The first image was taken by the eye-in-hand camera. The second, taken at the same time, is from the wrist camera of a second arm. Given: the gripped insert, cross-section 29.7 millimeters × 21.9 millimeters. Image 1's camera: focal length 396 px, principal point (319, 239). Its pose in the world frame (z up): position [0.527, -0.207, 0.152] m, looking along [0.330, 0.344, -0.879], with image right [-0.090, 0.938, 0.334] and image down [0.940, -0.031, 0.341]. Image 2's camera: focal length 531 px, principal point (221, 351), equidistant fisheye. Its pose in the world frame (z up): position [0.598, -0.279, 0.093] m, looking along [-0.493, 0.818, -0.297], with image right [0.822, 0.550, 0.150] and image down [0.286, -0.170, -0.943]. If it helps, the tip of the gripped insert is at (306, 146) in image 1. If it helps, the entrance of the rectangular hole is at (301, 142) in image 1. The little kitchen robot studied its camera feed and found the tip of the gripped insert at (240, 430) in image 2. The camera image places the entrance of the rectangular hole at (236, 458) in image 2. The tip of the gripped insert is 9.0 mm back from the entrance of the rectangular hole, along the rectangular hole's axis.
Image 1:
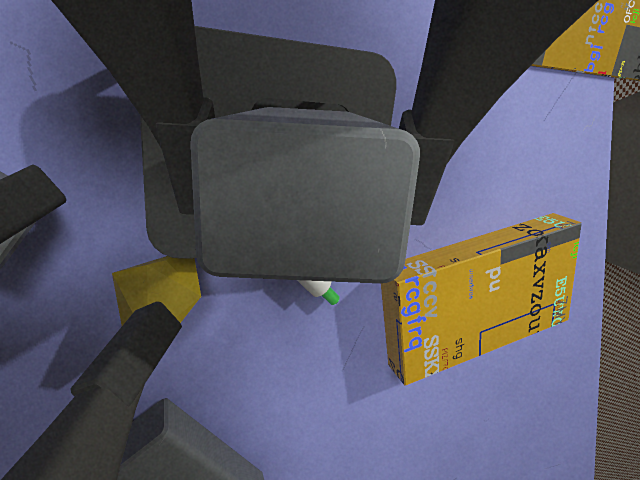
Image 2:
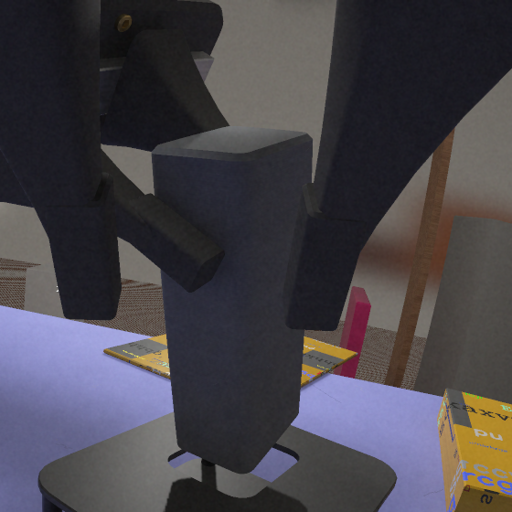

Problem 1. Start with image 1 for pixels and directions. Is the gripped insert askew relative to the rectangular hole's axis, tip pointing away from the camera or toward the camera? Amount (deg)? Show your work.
Tip at (306, 146)
50 mm back along its center line: (305, 176)
If it were straight, that would be at (384, 180)
The difference has a component of 68.2 px toward the camera
At about 4.63 px/mm, that's 68.2 / 4.63 = 14.7 mm
Its rear end leans asin(14.7 / 50) = 17° that way, so its tip points away from the camera
Answer: 17° away
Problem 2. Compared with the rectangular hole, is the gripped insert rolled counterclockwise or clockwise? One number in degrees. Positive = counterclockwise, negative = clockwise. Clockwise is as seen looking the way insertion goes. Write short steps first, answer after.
Across its tip, its midline runs from (262, 144) to (350, 148)
Matched to the rectangular hole, that would run from (262, 142) to (350, 150)
So it's rolled about 2° counterclockwise
Answer: 2
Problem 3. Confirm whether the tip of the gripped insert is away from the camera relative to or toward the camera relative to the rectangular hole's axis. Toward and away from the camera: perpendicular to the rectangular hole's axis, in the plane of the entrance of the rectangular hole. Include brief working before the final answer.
Image 1: tip at (306, 146), rectangular hole at (301, 142)
Image 2: tip at (240, 430), rectangular hole at (236, 458)
Let g be the gap along the axis, d the offset away from image 1's camera, and s the offset downward in image 1
s ≈ 0.3 mm
In image 1 it looks 1.9 mm out along the axis: 0.32 g + 0.95 d = 1.9
In image 2 it looks 7.5 mm out along the axis: 0.88 g + 0.33 d - 0.34 s = 7.5
Solving: g = 9.0 mm, d = -1.0 mm
Answer: Toward
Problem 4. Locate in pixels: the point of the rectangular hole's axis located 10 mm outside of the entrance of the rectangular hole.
(310, 147)
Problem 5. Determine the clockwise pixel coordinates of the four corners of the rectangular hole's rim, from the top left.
(251, 96), (352, 105), (344, 182), (248, 180)
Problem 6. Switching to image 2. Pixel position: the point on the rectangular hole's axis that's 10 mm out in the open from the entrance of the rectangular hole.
(242, 425)
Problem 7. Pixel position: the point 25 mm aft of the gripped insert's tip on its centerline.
(239, 349)
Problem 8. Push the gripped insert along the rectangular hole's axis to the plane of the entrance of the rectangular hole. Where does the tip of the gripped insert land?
(234, 459)
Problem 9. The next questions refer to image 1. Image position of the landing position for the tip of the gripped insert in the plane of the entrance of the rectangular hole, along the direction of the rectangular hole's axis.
(298, 142)
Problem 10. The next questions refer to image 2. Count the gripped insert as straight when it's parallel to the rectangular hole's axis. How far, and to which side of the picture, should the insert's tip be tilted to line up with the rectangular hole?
8° to the left
